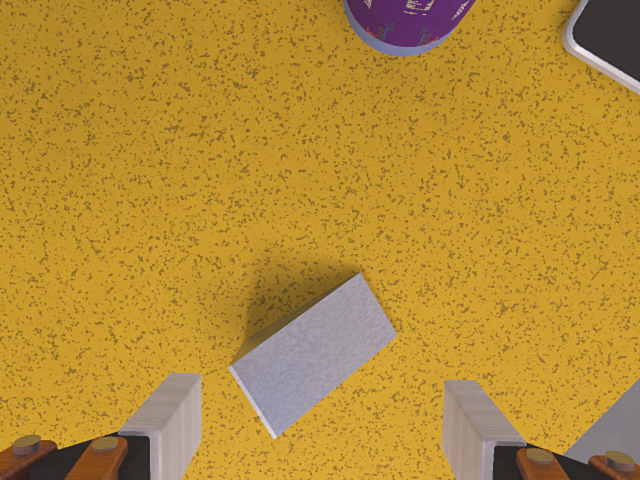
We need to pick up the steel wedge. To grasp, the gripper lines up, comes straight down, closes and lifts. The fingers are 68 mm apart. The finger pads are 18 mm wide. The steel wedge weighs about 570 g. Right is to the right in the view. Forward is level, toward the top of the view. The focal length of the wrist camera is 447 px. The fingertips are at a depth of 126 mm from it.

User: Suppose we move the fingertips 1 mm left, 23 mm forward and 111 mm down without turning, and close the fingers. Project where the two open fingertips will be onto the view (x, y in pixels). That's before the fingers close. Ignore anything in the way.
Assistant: [256, 268] and [385, 271]

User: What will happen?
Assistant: The fingers miss it, and close on air.
